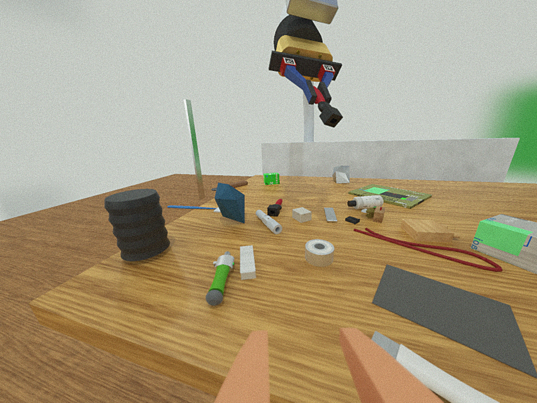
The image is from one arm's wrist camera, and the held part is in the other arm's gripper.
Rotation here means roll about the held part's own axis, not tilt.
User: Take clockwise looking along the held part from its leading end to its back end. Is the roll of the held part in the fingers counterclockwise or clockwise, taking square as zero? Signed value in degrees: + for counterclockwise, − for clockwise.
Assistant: -16.0
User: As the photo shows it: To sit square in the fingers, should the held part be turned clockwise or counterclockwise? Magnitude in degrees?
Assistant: Counterclockwise, 16.0 deg
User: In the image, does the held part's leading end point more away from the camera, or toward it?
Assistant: Toward
